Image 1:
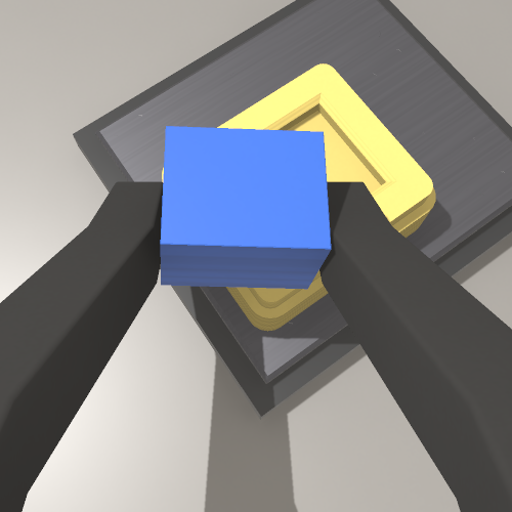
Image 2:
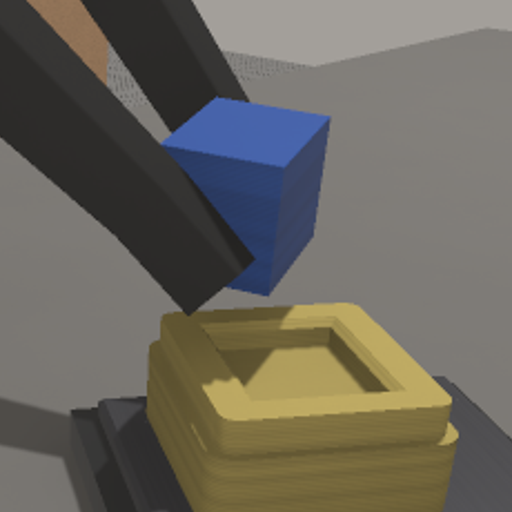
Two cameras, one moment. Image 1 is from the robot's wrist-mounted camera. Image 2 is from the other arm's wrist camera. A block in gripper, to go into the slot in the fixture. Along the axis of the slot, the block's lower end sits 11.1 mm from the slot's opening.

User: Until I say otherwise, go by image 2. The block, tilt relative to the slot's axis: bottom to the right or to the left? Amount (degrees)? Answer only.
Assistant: 1.4° left
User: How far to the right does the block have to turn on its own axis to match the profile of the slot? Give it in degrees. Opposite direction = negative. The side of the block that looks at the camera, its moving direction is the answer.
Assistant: 34.9
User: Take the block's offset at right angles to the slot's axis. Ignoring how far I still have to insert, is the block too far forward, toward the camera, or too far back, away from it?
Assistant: It's too far back.
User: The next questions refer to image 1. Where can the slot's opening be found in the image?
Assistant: (299, 174)
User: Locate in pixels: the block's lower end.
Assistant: (234, 233)
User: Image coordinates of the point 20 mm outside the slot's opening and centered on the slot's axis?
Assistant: (306, 134)
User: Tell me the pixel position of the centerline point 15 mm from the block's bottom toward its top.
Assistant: (241, 202)
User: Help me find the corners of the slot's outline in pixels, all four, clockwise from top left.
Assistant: (211, 169), (319, 100), (387, 179), (276, 255)
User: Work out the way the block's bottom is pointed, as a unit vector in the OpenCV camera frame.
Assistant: [-0.06, 0.46, 0.89]
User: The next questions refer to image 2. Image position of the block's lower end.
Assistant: (235, 253)
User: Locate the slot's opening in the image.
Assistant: (296, 355)
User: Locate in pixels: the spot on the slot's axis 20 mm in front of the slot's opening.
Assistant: (309, 241)
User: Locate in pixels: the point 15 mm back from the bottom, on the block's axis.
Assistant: (243, 173)
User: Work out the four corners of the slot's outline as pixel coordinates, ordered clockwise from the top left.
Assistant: (208, 326), (331, 319), (394, 387), (256, 396)
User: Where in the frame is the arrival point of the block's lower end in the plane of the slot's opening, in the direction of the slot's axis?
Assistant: (230, 312)
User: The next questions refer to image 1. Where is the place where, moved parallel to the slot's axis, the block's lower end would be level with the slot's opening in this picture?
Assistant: (234, 249)
